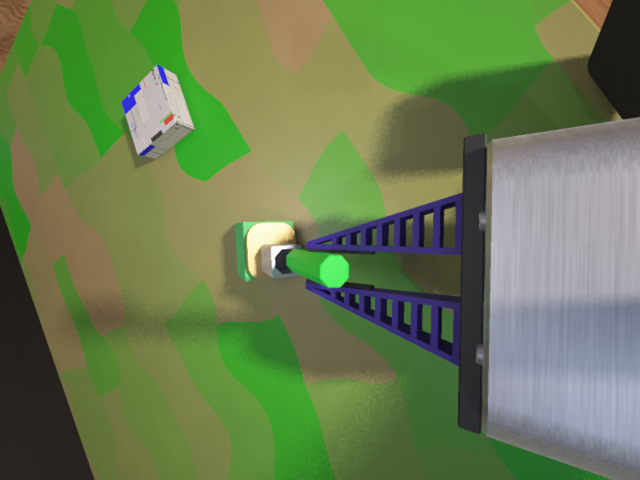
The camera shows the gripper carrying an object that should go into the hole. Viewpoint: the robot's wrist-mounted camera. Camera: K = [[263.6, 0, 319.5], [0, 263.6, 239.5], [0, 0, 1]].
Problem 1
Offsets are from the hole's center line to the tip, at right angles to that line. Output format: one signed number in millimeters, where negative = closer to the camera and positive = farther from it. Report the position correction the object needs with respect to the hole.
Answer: -3.1

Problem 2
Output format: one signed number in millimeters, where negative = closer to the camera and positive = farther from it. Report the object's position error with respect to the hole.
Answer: 3.1

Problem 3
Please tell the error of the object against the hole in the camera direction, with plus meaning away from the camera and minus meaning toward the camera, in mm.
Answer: +3.1 mm

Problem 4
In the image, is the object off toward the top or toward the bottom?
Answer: Top

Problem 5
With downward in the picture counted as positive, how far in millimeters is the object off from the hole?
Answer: -2.2 mm

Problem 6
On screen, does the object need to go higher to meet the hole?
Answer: No

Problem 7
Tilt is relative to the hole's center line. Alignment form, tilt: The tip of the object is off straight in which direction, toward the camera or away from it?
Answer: The tip is off straight by 3° away from the camera.

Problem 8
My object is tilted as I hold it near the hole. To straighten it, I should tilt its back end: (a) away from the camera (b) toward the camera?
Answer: a
